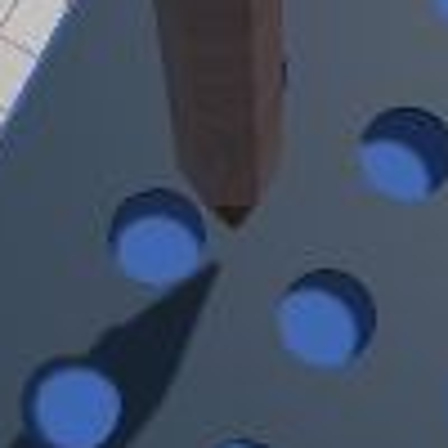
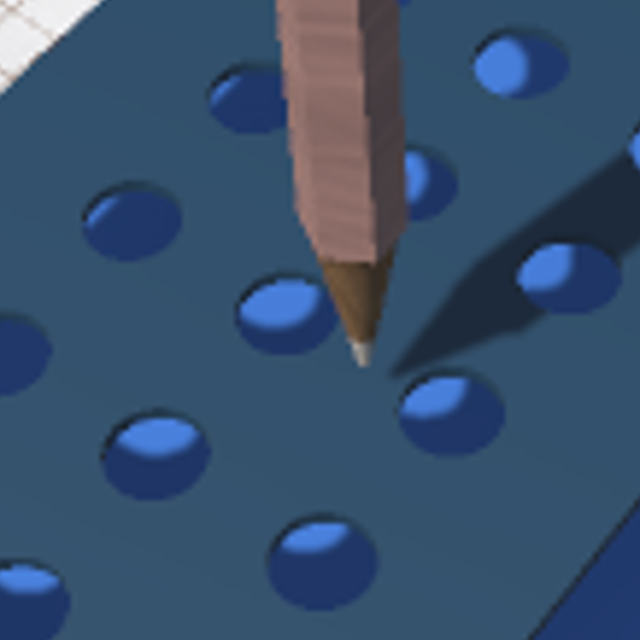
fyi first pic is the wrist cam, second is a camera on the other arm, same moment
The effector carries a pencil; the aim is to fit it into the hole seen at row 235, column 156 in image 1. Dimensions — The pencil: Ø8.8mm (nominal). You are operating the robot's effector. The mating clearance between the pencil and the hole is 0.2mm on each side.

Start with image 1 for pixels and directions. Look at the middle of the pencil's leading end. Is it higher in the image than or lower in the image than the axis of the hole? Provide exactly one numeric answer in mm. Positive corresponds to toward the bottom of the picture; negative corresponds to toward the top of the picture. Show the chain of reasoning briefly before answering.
Lower end at (234, 227), hole at (156, 235)
Gap along the axis ≈ 5.0 mm
Pushed straight in, it lands at (234, 240)
Its miss has a component of 4.1 px toward the bottom of the picture
Scale that way ≈ 10.31 px/mm
Offset = 4.1 / 10.31 = 0.4 mm
Final answer: 0.4
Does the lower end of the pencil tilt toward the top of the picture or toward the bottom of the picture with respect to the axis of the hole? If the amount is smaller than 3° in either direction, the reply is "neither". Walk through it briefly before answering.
Lower end at (234, 227)
50 mm back along its center line: (220, 41)
If it were straight, that would be at (227, 55)
The difference has a component of 14.5 px toward the top of the picture
At about 13.21 px/mm, that's 14.5 / 13.21 = 1.1 mm
Its top leans asin(1.1 / 50) = 1° that way, so its lower end points toward the bottom of the picture
Final answer: neither
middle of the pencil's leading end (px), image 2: (364, 362)
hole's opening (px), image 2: (451, 411)
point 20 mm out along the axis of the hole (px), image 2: (445, 272)
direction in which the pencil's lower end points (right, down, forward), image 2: [0.02, 0.66, 0.75]
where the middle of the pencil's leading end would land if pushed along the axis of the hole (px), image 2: (367, 395)
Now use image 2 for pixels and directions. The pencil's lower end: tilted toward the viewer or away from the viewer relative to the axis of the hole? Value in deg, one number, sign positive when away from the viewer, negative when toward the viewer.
1
